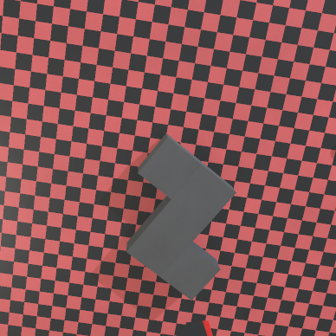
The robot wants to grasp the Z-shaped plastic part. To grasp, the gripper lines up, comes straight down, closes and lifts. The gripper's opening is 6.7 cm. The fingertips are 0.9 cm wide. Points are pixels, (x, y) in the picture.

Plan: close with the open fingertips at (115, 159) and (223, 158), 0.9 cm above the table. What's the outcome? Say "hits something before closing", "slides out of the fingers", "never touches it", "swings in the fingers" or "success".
slides out of the fingers
